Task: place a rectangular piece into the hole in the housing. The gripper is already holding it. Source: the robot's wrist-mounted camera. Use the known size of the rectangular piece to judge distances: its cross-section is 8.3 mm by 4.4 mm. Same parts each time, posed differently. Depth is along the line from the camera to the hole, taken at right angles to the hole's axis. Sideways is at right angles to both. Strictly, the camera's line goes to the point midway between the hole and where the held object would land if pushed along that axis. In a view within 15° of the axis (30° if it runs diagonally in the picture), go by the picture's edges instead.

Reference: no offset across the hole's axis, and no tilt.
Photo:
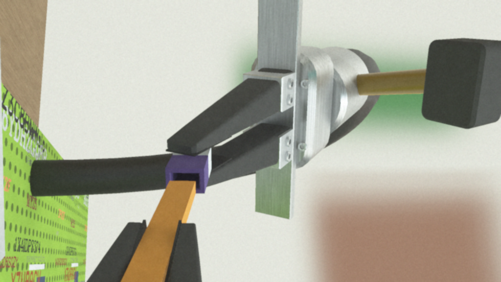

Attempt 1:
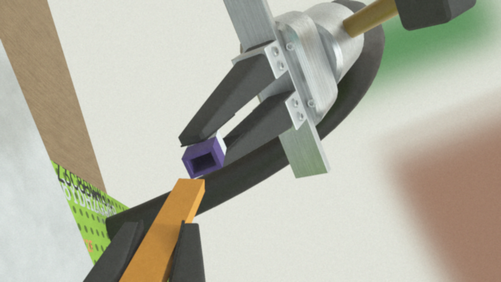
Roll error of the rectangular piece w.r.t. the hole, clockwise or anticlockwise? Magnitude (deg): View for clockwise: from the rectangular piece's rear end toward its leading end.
clockwise, 23°
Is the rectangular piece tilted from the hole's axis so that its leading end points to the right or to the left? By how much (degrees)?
right, 3°
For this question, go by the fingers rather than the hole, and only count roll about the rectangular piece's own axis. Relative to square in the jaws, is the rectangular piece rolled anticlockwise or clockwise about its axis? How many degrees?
0°
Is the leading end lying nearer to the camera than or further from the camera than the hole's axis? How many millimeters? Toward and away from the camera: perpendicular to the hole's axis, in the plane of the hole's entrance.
nearer, 1.2 mm
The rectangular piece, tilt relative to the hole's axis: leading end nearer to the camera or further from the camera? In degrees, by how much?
nearer, 3°
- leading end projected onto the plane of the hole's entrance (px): [200, 159]
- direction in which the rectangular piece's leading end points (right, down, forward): [0.08, -0.32, 0.94]
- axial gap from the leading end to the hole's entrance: 23.6 mm
